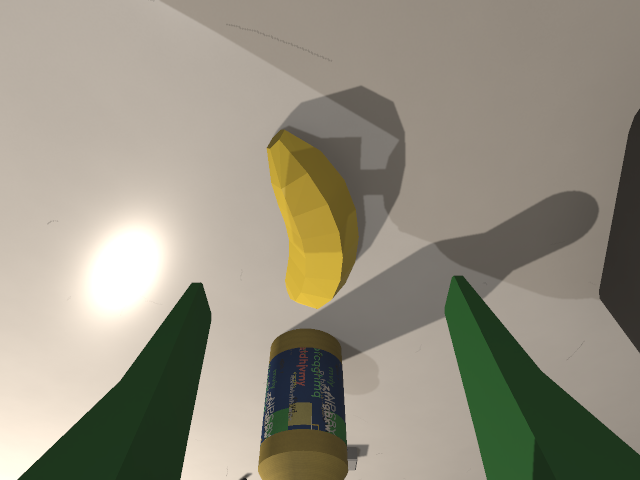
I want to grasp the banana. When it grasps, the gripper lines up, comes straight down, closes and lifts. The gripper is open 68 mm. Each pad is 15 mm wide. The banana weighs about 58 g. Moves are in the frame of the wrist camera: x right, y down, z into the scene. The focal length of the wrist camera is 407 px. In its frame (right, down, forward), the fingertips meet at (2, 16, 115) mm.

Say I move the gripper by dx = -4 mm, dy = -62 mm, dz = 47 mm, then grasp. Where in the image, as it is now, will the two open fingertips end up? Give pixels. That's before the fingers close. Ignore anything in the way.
(228, 125) and (399, 119)

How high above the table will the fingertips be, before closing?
17 mm

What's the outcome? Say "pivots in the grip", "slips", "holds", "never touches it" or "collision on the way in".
never touches it

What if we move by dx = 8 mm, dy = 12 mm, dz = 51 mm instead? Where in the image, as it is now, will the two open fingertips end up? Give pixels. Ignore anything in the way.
(260, 309) and (427, 305)

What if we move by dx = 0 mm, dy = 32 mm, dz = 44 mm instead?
(238, 364) and (412, 360)

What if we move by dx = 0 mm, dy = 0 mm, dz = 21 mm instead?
(224, 289) and (428, 284)
